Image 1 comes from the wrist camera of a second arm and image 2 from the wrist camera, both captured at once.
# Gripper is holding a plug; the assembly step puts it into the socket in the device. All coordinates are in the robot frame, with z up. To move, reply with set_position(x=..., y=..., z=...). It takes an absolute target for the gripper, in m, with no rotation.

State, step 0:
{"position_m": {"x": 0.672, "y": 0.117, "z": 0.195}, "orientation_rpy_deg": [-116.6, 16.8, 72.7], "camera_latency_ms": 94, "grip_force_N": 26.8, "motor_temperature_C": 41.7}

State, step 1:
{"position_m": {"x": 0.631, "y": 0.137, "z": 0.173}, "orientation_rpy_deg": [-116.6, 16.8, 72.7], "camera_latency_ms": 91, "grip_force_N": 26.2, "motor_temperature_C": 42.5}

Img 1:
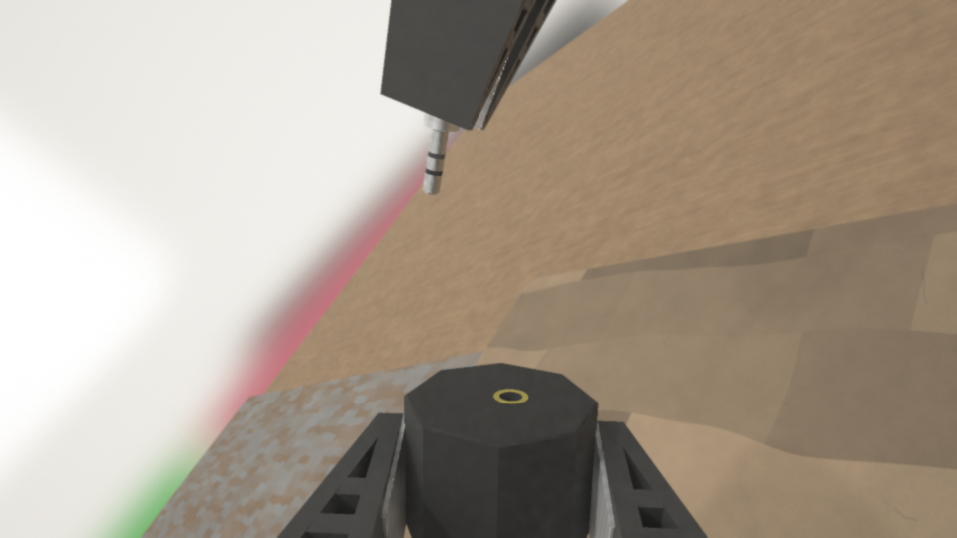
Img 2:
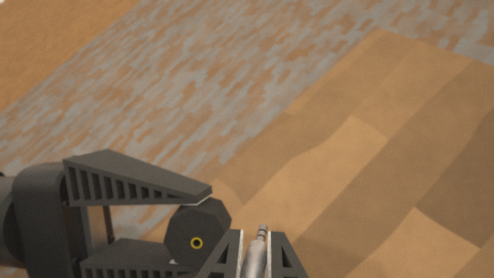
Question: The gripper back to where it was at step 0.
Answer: set_position(x=0.672, y=0.117, z=0.195)
